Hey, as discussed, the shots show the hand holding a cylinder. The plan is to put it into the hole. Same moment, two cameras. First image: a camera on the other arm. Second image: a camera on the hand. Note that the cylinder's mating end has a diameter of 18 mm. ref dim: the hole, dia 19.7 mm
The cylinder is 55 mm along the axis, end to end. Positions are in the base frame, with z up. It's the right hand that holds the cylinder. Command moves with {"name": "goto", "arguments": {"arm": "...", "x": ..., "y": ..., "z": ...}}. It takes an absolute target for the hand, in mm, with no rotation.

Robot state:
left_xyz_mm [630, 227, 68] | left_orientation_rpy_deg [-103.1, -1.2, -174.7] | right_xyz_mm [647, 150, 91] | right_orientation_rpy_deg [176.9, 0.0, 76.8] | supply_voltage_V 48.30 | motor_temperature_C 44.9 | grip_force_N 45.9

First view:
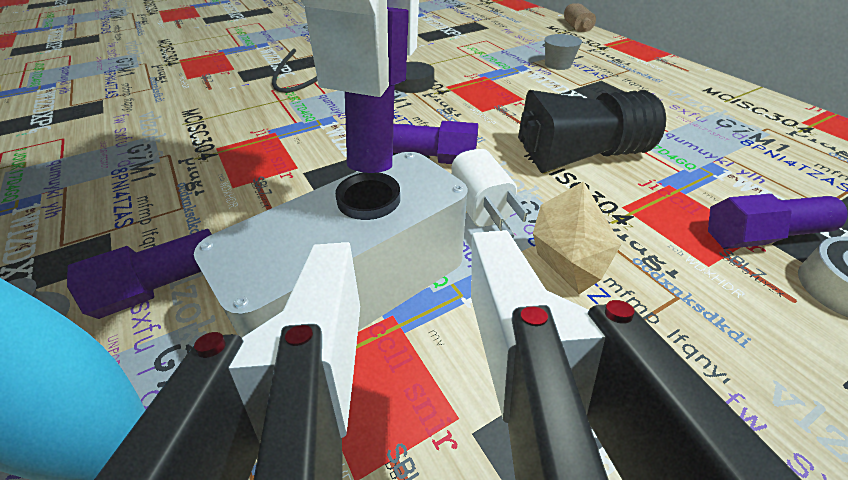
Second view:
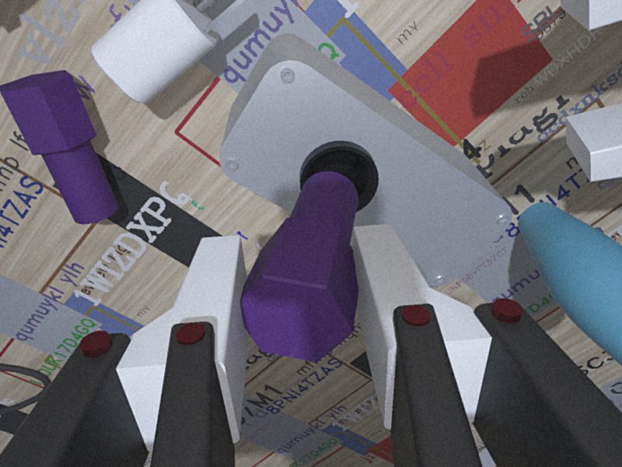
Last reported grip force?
45.9 N

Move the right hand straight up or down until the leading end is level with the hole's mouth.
{"name": "goto", "arguments": {"arm": "right", "x": 647, "y": 150, "z": 81}}

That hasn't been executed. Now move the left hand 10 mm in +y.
{"name": "goto", "arguments": {"arm": "left", "x": 630, "y": 237, "z": 68}}
